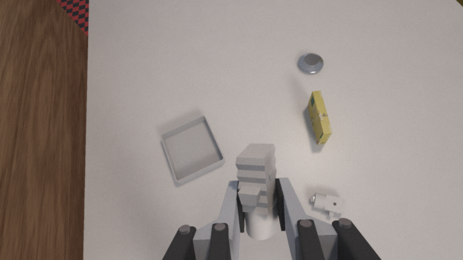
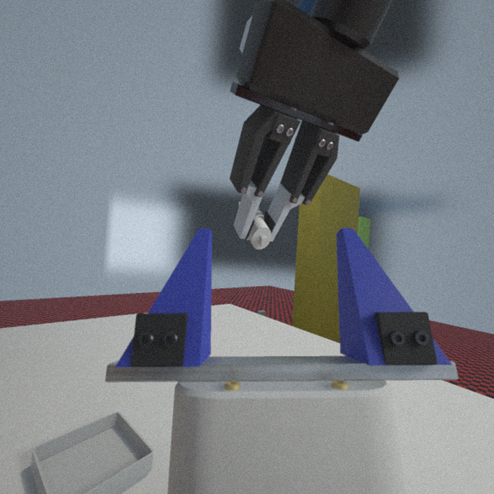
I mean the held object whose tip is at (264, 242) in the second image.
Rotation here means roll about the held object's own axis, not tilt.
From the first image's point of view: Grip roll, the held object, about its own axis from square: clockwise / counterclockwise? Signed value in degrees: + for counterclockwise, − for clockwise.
-18
